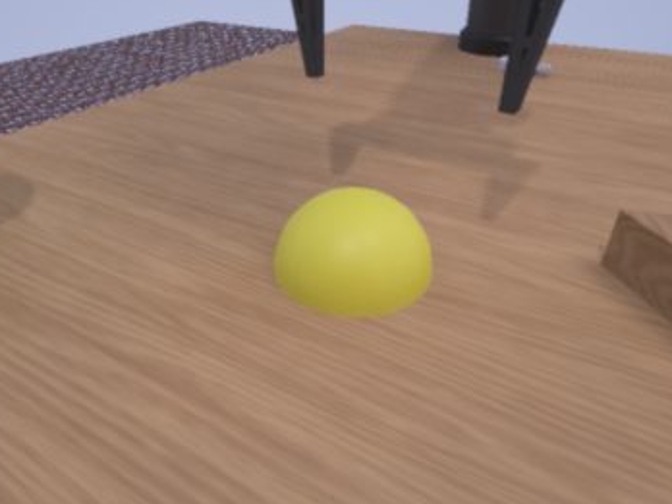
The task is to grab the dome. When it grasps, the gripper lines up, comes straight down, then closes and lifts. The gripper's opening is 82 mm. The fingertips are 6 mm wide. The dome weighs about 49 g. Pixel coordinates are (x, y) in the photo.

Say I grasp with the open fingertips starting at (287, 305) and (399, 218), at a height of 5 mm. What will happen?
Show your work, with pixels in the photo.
Way in: clear.
The fingers overlap it by 29 mm from their tips.
Width at the pads: 66 mm
Once gripped, the pads press on it about 15° from head-on.
Weight: about 49 g
Center of mass: (353, 241), 1 mm horizontally from the middle of where it's gripped
The pads can hold that.
Answer: It's held firmly, and lifts cleanly.
